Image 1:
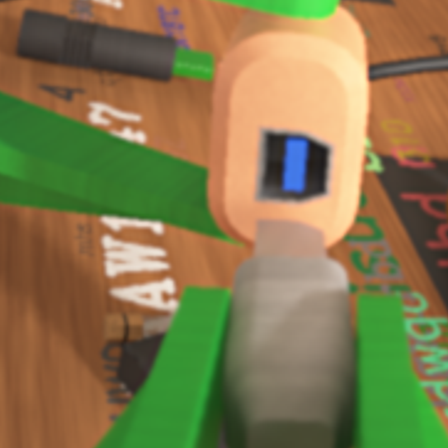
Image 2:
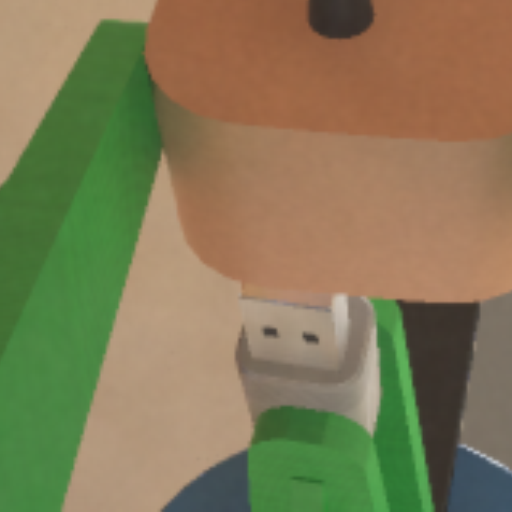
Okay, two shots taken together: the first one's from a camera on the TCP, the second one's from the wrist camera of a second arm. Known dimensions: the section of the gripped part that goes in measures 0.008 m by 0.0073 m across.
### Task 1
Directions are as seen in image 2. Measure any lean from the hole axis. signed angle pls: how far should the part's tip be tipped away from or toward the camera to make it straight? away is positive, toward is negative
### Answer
+3°

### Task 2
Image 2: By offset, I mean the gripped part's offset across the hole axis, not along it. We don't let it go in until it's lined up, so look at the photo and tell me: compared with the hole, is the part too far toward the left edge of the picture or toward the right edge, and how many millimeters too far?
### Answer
Toward the left edge, 5 mm

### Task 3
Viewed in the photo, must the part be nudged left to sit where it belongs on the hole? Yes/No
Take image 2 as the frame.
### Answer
No

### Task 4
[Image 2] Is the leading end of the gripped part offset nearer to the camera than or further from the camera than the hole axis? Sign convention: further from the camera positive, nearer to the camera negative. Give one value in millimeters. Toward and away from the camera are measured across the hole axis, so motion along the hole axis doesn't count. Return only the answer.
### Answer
2

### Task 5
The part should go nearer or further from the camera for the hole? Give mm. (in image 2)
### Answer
Nearer, 2 mm.
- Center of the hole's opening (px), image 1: (294, 167)
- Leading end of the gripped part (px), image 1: (290, 251)
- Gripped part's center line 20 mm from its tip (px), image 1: (290, 348)
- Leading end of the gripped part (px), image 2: (294, 268)
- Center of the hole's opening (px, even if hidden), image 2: (352, 201)
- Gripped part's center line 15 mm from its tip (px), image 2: (307, 347)
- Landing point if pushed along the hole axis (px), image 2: (284, 191)
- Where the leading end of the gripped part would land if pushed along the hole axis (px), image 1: (294, 209)
